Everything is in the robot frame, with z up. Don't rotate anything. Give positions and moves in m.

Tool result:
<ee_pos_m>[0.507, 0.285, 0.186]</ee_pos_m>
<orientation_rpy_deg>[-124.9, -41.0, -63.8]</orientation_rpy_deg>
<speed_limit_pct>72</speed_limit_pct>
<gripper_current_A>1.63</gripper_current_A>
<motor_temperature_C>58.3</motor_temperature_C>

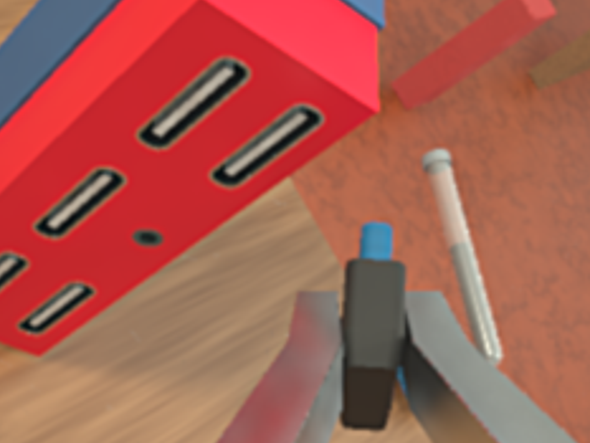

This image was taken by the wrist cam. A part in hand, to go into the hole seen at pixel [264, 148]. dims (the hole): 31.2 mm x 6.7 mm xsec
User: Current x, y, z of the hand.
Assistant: [0.507, 0.285, 0.186]
